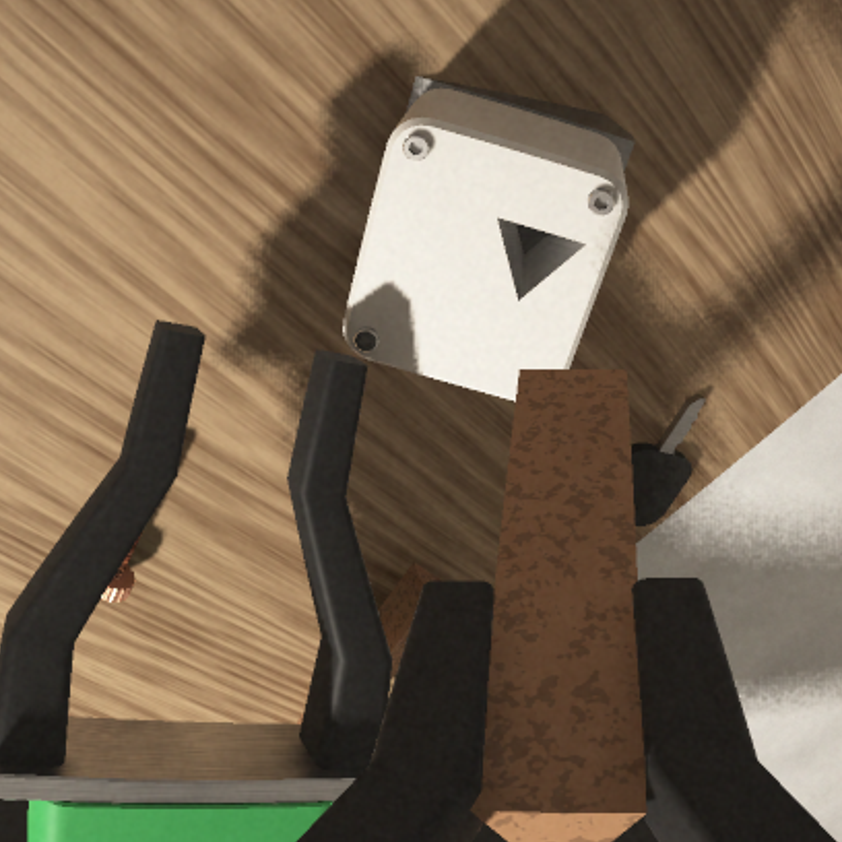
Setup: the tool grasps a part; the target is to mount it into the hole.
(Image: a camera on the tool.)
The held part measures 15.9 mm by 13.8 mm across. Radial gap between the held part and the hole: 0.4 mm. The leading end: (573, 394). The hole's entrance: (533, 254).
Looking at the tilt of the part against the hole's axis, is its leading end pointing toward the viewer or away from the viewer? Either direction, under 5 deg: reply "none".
none
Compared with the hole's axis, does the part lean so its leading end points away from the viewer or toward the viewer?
Toward
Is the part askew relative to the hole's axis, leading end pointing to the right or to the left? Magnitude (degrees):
Right, 1 deg
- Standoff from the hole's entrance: 41.3 mm
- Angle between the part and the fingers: 7 deg
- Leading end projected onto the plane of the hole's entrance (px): (572, 287)
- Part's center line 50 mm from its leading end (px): (565, 643)
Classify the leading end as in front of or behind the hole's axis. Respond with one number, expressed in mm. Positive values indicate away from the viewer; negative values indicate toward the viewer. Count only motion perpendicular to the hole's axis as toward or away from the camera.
6.4
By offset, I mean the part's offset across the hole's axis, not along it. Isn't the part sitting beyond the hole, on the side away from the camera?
Yes
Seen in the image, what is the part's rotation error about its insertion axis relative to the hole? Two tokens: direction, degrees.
anticlockwise 19
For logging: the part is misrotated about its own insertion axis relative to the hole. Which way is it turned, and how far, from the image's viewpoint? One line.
counterclockwise 19 degrees
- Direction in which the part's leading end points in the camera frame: [0.04, -0.61, 0.79]
